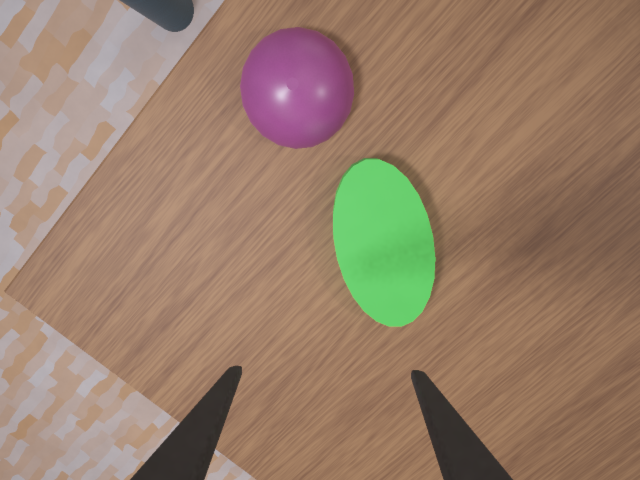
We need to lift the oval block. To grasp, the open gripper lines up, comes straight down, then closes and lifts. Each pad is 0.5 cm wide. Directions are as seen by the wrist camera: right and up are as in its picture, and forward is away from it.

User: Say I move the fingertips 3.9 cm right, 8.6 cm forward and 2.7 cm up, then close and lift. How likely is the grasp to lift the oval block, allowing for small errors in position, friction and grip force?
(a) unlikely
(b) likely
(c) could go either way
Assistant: a

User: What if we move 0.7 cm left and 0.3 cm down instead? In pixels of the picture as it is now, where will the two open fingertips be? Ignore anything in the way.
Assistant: [225, 376] and [394, 380]

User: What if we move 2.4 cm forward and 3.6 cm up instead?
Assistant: [251, 278] and [399, 281]

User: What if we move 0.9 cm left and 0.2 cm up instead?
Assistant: [219, 365] and [388, 369]

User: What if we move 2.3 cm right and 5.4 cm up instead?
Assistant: [296, 240] and [465, 243]

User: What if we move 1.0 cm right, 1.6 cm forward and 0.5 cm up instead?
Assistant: [271, 348] and [425, 352]

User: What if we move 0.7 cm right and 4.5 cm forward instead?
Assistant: [271, 342] and [404, 345]

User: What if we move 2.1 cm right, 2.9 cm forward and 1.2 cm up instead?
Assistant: [295, 326] and [439, 329]
